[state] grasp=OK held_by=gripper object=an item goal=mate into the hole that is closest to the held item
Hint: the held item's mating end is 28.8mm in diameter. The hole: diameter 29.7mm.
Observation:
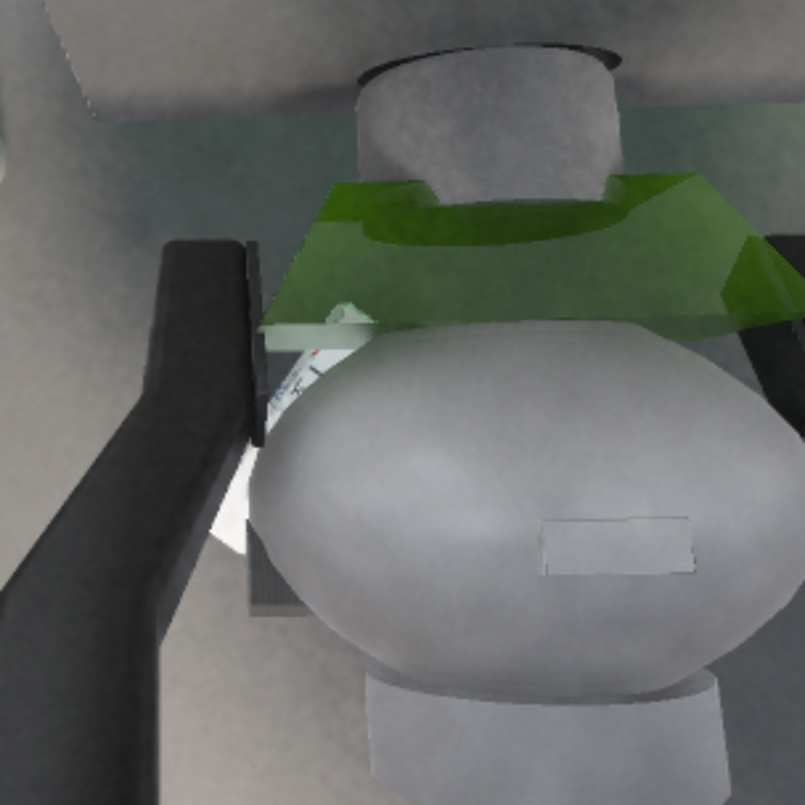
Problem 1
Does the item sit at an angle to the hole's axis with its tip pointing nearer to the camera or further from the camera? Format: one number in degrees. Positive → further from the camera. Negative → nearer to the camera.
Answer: 6.2
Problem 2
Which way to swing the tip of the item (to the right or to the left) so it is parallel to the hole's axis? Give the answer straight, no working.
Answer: Right
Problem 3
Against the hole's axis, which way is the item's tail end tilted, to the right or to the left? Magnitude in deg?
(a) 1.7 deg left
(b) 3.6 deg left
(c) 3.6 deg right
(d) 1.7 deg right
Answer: d
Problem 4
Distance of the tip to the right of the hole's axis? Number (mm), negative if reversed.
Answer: -1
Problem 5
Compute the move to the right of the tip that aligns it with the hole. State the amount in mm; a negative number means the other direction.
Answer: 1
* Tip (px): [479, 85]
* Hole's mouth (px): [486, 73]
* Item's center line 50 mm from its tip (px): [520, 534]
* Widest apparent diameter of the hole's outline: 265 px
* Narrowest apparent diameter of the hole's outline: 49 px
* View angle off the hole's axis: 79.0 deg
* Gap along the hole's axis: 2 mm
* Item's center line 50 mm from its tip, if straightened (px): [505, 528]
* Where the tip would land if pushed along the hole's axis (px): [479, 71]
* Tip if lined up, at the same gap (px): [486, 87]
